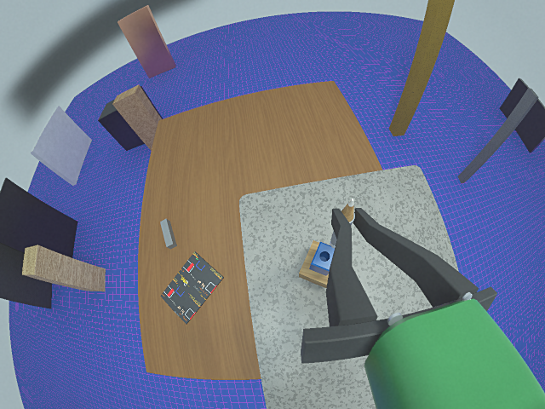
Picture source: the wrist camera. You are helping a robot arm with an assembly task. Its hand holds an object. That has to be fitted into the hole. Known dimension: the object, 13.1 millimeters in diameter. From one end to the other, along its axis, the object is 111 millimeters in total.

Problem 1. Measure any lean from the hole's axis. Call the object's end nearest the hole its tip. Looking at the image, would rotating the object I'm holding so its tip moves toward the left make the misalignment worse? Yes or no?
No

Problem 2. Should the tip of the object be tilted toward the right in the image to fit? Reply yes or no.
no

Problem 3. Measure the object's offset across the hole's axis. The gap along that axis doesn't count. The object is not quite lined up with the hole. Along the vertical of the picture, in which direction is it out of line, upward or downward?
Upward

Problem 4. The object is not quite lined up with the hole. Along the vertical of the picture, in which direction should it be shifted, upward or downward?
Downward

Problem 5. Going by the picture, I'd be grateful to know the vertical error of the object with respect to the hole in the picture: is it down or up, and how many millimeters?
Up, 4 mm

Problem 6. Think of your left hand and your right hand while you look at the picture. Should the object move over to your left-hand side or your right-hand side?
It should move over to the left-hand side.

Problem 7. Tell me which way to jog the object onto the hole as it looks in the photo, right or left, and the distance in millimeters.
Left, 7 millimeters
